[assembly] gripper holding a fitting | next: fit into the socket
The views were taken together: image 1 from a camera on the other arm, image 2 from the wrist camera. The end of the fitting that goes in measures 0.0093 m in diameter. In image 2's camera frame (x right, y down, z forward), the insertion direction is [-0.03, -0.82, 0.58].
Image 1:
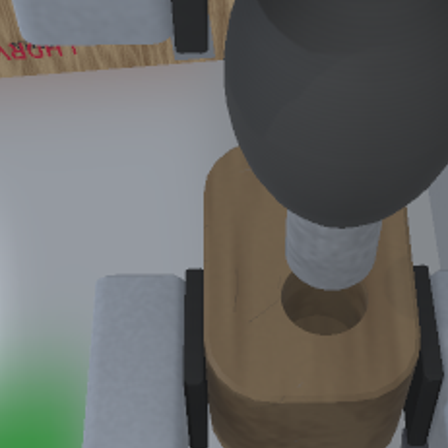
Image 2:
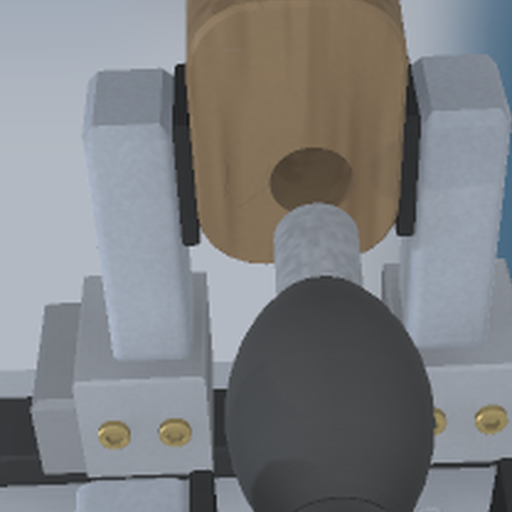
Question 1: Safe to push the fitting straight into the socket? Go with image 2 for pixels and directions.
Yes. It's lined up and straight, so push it straight in.
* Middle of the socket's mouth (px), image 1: [324, 297]
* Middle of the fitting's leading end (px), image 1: [330, 253]
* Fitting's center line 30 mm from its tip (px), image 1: [355, 39]
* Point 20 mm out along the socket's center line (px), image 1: [337, 186]
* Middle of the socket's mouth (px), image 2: [311, 182]
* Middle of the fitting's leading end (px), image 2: [315, 235]
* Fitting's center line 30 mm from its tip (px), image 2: [331, 444]
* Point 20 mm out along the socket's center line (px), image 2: [321, 307]
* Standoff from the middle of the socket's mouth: 8.8 mm
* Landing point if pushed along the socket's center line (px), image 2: [311, 182]
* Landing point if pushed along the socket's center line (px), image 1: [324, 297]
